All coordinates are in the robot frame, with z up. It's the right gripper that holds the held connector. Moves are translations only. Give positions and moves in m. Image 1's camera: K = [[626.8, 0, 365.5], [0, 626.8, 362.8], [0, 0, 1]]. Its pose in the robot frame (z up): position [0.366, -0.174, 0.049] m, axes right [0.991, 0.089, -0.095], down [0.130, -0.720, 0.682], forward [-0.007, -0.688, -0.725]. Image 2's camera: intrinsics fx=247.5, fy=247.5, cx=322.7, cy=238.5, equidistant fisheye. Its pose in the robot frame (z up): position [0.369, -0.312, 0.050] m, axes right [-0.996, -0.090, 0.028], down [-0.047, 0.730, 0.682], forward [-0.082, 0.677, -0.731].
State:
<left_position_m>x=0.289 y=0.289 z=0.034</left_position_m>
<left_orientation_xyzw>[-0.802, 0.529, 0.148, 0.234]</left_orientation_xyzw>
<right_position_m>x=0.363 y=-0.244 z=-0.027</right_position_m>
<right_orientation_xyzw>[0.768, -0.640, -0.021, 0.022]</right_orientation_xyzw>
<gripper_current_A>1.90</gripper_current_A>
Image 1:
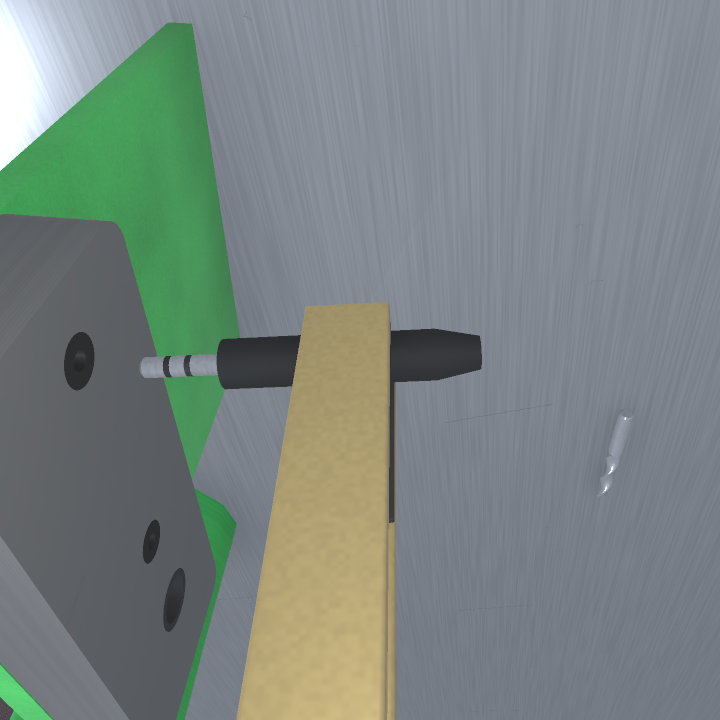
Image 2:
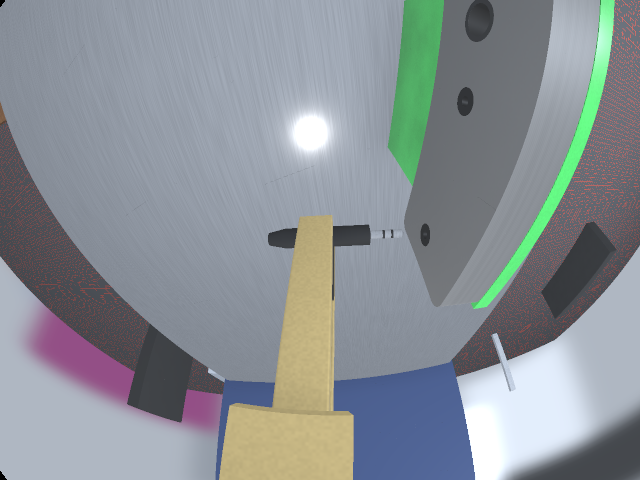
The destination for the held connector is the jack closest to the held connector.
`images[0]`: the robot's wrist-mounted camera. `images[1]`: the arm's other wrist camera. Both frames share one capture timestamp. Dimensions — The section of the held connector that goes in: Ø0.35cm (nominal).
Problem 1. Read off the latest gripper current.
1.90 A
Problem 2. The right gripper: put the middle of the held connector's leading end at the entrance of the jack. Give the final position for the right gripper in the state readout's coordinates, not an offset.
x=0.352 y=-0.244 z=-0.027
